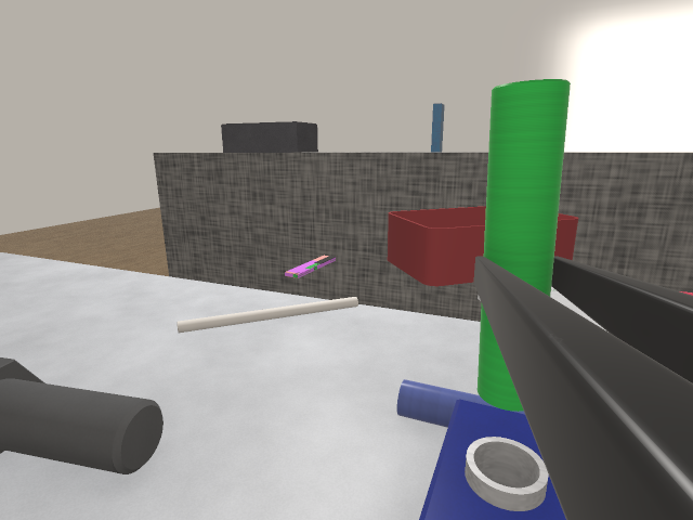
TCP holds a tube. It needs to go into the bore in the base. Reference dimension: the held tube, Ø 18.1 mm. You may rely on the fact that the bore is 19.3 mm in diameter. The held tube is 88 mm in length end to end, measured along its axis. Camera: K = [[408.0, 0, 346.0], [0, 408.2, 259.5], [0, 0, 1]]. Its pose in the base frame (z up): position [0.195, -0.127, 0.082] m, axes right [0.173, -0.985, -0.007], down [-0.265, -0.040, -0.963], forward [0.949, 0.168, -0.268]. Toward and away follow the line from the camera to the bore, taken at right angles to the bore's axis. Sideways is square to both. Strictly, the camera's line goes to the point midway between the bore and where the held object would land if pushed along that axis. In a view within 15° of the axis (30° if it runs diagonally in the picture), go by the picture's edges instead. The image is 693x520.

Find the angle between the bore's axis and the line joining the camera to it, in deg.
50.7°
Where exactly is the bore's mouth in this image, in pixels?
(505, 462)
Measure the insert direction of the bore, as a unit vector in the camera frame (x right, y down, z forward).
[0.01, 0.96, 0.27]
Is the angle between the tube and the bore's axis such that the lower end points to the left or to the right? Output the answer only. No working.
right
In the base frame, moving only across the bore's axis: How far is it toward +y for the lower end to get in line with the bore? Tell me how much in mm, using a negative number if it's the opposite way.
-0.8
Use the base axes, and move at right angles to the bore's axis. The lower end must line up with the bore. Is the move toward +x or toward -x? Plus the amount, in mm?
-x, 3.7 mm
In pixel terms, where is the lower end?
(508, 393)
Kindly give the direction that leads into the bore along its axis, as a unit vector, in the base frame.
[0.00, 0.00, -1.00]
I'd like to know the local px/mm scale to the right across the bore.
3.6
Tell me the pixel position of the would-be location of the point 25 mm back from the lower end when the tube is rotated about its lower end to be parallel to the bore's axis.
(516, 317)
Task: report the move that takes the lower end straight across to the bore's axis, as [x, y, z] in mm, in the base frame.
[-3.7, -0.8, 0.0]
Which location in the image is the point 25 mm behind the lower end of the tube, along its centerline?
(513, 317)
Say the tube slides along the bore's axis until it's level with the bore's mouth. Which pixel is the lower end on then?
(501, 454)
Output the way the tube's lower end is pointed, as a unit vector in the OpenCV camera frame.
[0.04, 0.97, 0.26]
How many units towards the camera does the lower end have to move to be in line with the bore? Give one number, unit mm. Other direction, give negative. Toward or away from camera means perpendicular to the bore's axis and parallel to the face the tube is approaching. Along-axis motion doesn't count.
3.4
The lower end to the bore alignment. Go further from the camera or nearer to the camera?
nearer
